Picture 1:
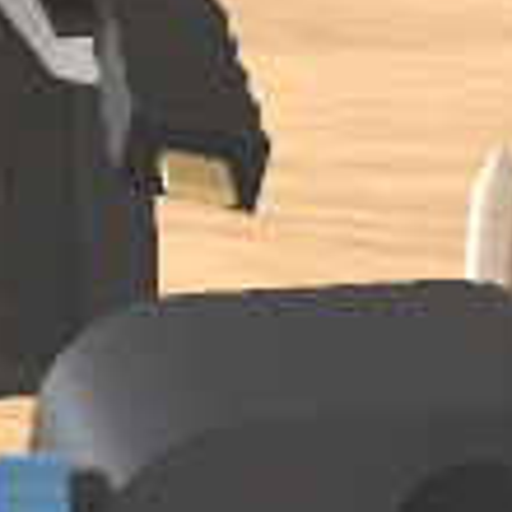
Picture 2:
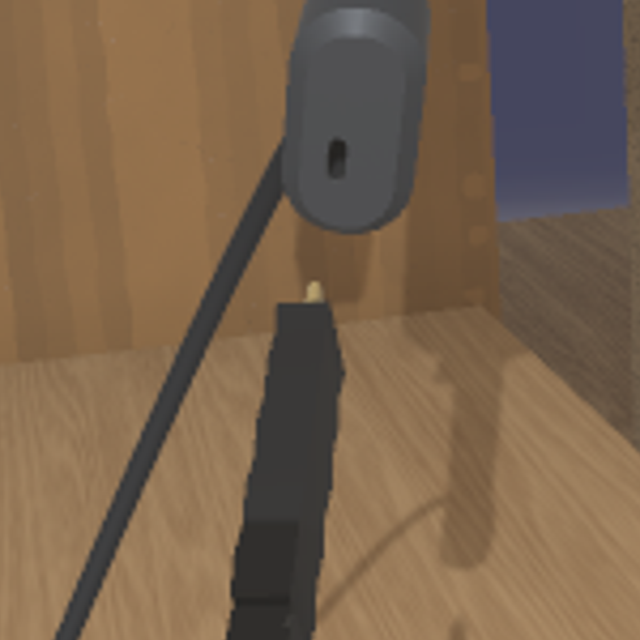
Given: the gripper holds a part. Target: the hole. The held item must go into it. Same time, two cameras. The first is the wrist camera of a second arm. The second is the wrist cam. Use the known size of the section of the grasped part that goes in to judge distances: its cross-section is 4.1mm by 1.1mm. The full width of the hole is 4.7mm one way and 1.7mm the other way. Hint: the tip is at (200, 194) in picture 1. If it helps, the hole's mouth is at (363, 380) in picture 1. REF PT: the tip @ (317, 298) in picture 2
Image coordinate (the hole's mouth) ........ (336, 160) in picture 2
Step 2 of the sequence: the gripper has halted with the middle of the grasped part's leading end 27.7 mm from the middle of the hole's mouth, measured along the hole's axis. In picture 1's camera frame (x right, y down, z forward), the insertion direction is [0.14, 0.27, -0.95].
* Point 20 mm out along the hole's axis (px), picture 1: (261, 231)
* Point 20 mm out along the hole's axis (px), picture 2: (318, 265)
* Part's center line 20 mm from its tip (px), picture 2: (292, 469)
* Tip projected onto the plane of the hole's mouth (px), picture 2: (343, 147)
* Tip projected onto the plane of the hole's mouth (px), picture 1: (329, 393)

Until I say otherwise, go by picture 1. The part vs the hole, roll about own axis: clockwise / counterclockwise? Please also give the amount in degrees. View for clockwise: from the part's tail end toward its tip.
Counterclockwise, 12.5°

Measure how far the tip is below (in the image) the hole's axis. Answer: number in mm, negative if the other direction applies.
0.6
